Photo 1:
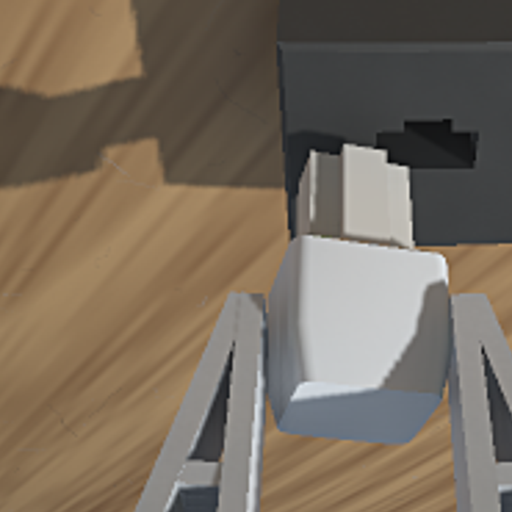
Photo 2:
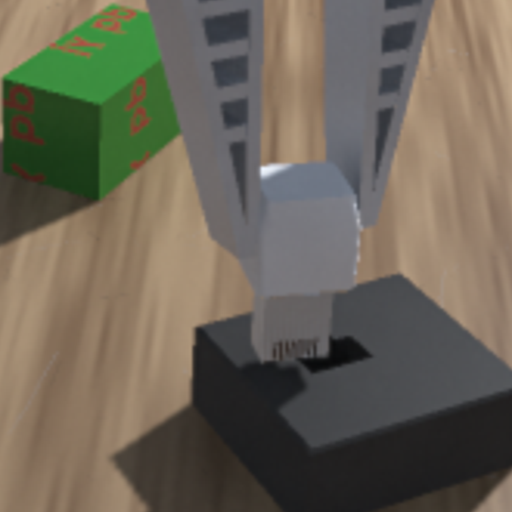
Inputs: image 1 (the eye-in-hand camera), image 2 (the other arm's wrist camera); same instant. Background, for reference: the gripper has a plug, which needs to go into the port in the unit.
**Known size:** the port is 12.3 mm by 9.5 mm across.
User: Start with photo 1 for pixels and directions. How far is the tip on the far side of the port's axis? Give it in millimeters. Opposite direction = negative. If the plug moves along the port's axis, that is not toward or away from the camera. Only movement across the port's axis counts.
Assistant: 0
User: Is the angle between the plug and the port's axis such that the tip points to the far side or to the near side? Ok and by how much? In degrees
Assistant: 2° to the far side
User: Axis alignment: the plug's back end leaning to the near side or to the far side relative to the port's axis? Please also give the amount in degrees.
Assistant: 2° to the near side
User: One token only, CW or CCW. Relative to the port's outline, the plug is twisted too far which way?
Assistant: CW
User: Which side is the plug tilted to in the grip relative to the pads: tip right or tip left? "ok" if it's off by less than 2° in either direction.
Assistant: ok
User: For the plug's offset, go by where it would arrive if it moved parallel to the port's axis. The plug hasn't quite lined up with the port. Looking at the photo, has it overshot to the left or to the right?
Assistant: It has overshot to the left.
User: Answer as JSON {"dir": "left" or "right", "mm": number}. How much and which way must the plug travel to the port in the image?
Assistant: {"dir": "right", "mm": 9}
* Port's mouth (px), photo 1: (426, 150)
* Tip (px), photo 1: (352, 175)
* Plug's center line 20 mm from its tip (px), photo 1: (355, 315)
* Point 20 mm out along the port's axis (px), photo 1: (436, 288)
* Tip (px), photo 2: (289, 349)
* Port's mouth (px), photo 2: (332, 354)
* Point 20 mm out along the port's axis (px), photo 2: (342, 256)
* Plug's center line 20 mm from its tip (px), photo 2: (296, 247)
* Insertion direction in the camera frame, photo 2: [-0.01, 0.83, 0.56]
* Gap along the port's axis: 4 mm
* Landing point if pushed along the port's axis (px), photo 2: (287, 366)
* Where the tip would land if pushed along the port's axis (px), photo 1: (352, 151)
